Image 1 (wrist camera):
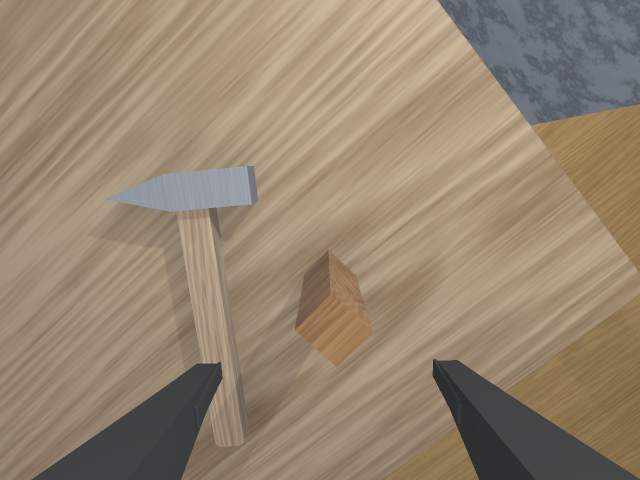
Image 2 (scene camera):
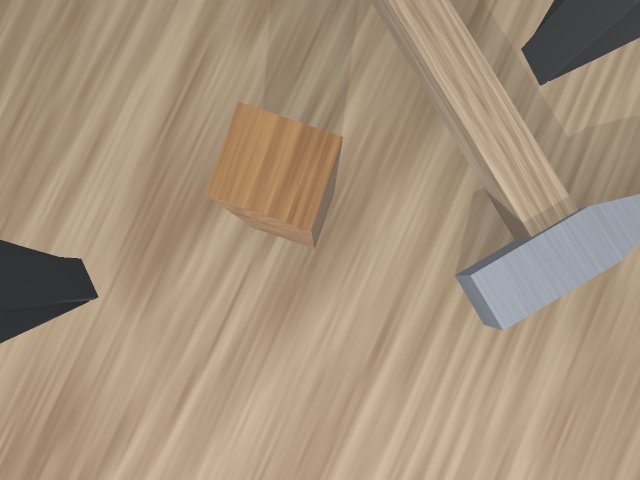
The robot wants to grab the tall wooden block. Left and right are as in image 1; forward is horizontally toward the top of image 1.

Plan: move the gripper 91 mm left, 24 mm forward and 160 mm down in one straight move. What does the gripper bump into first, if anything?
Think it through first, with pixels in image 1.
Path of the gripper's tip: (326, 368) to (204, 227)
Height above the table: 183 mm to 23 mm
Nothing is in the way.
Answer: Nothing

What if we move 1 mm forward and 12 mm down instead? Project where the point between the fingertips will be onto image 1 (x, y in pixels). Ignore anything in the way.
(326, 349)

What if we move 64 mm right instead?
(511, 369)
